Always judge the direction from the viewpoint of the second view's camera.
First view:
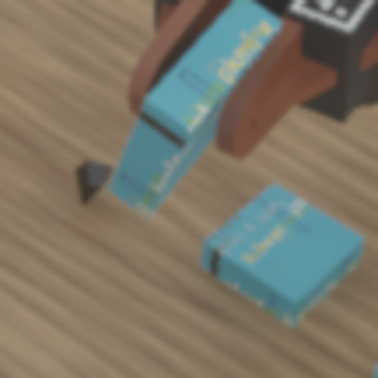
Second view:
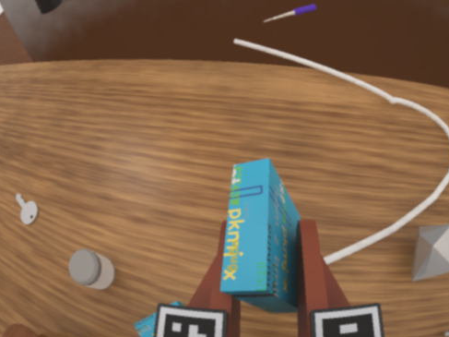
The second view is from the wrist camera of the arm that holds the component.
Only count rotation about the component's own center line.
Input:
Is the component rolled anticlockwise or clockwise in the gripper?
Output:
anticlockwise
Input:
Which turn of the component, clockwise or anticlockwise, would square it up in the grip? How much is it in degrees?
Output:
19 deg clockwise
